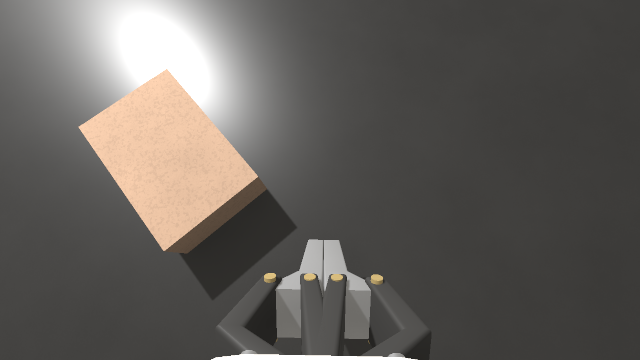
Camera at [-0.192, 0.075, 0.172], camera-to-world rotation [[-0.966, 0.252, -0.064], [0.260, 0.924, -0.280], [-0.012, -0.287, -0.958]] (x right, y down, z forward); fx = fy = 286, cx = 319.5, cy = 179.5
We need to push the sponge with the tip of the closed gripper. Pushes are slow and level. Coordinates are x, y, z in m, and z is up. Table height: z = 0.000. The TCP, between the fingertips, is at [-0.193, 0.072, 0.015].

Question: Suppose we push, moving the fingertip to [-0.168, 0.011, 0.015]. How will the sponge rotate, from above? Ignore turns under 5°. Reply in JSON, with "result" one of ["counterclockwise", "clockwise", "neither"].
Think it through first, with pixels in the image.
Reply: The push goes from [323, 258] to [254, 165].
In the image, it goes mostly up.
The center of mass is at [176, 159].
The push's line passes right of the center of mass.
Pushing up, right of the center of mass, turns it counterclockwise.
Answer: {"result": "counterclockwise"}

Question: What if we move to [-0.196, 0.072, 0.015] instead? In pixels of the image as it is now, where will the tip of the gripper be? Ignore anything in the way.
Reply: [328, 257]

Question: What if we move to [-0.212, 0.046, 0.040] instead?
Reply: [349, 192]

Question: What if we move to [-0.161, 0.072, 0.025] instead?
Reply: [260, 275]

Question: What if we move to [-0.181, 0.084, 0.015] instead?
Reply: [307, 287]

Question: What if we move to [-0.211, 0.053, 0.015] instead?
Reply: [346, 214]
